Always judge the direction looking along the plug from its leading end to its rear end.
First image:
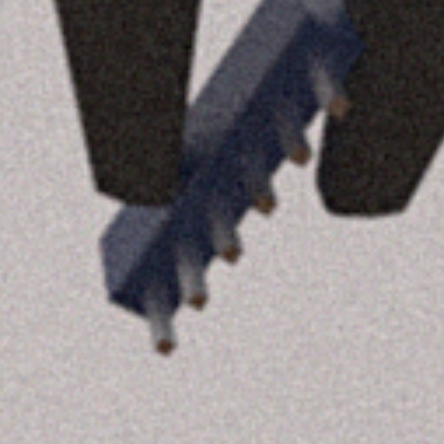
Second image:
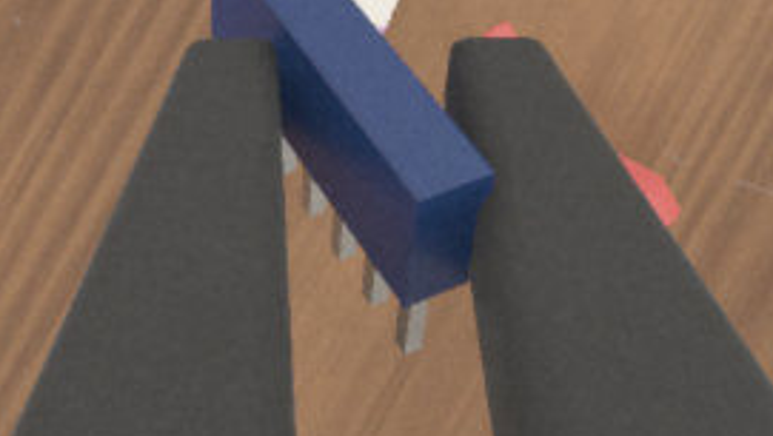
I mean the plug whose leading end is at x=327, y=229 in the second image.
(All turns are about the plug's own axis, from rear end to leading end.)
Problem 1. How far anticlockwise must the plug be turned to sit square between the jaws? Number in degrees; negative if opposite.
26
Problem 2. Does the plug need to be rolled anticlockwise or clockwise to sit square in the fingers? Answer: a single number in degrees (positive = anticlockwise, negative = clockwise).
26
